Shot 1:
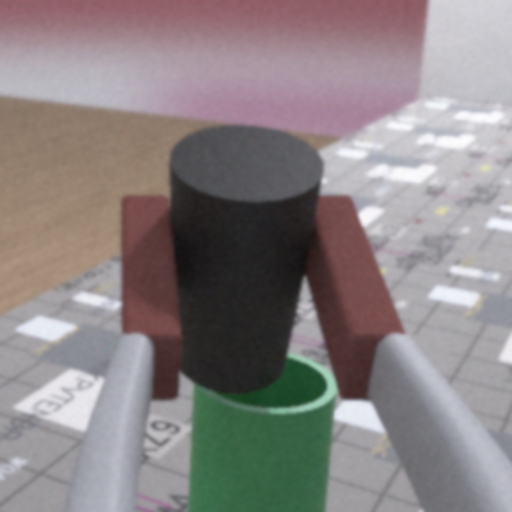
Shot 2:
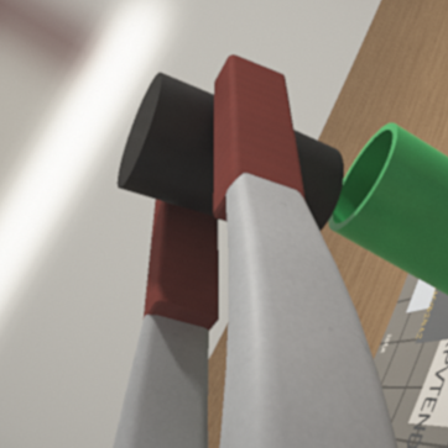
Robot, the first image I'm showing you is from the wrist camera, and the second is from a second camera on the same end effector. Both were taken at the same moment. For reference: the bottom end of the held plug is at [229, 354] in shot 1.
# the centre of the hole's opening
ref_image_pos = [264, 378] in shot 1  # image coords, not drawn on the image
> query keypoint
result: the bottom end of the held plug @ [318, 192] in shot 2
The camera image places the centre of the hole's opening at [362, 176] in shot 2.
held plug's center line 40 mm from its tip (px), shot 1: [245, 172]
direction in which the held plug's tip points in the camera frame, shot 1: [0.00, 0.84, 0.55]
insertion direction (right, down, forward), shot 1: [-0.02, 0.96, 0.28]
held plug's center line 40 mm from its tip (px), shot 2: [149, 133]
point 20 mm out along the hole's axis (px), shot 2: [285, 131]
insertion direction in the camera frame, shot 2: [0.86, 0.50, 0.01]
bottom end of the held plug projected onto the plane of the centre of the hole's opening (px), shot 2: [342, 206]
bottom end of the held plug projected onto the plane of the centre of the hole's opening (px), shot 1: [227, 385]
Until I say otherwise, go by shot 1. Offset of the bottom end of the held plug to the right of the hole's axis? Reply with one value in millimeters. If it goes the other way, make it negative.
-7
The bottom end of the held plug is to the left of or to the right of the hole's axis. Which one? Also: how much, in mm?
left, 7 mm
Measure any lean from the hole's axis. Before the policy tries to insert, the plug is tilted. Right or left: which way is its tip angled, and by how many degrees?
Left, 1.7 degrees
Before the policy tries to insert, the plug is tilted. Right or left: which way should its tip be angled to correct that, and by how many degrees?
Right, 1.7 degrees
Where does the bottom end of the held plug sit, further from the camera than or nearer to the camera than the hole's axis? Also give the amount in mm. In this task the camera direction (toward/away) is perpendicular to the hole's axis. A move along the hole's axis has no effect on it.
nearer, 4 mm
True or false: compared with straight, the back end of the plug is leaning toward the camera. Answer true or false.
true
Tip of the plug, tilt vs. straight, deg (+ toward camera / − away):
-16.6°
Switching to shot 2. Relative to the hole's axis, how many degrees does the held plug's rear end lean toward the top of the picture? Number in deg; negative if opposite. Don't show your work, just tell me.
-9.5
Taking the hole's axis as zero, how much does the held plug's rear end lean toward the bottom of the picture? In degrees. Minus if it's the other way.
9.5
